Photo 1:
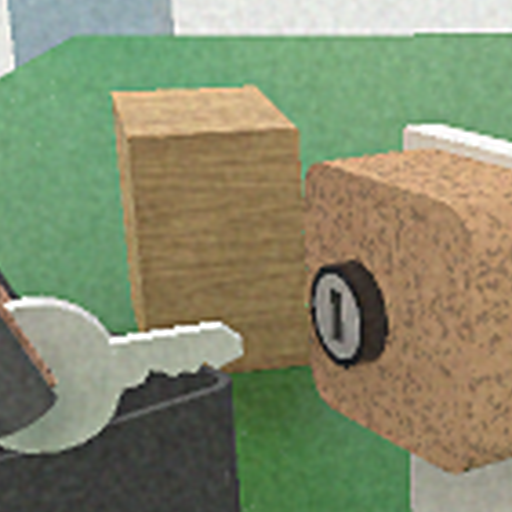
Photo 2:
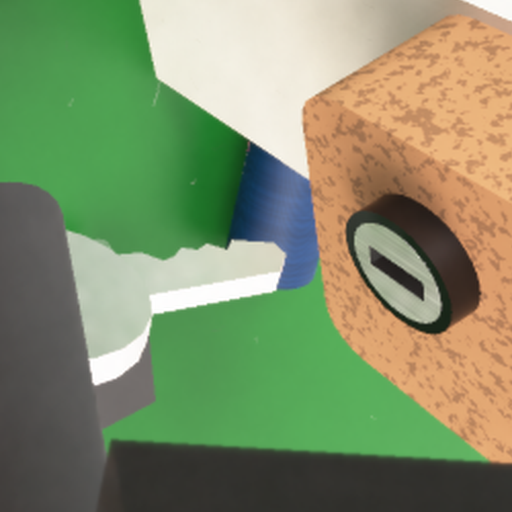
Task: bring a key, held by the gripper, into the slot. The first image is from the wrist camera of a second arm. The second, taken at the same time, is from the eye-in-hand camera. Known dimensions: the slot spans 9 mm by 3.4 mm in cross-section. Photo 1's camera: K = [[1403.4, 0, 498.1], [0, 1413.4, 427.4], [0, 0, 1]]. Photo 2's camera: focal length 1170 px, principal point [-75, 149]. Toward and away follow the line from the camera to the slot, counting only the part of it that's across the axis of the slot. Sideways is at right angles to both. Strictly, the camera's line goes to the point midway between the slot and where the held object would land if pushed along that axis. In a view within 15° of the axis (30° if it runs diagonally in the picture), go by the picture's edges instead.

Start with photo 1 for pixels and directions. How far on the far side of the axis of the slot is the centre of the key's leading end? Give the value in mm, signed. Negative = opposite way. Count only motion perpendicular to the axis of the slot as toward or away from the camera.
10

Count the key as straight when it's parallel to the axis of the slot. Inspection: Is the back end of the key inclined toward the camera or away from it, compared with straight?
The back end is inclined 23° away from the camera.

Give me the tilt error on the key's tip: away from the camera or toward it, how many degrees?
Toward the camera, 23°

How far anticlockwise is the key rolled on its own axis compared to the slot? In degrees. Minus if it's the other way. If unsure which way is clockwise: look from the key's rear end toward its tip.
-1
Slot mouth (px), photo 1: [337, 316]
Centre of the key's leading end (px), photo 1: [241, 344]
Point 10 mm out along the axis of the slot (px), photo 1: [284, 327]
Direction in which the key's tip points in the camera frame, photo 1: [0.96, -0.17, 0.21]
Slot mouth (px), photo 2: [396, 272]
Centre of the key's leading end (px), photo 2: [277, 257]
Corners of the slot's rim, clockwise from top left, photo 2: [369, 244], [423, 282], [424, 301], [370, 263]
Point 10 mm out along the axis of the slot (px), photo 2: [333, 313]
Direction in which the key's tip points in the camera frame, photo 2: [0.93, -0.12, 0.34]
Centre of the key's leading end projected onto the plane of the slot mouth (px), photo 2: [364, 202]
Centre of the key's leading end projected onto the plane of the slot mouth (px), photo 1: [311, 329]

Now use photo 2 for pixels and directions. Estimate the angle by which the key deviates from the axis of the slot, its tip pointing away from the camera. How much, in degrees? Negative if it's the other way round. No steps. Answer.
15

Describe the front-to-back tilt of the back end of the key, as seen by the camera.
Leaning toward the camera
